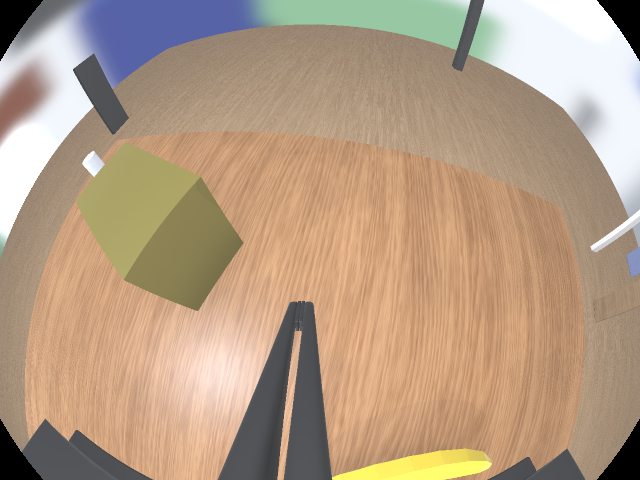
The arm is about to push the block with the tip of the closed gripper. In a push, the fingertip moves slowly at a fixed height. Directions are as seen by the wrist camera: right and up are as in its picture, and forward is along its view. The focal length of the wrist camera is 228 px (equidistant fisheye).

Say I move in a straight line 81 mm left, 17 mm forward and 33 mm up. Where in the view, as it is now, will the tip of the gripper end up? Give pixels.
(179, 239)

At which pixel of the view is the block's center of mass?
(151, 221)

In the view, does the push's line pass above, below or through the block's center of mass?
Through it

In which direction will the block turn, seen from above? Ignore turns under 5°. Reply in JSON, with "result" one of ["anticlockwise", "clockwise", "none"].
{"result": "none"}
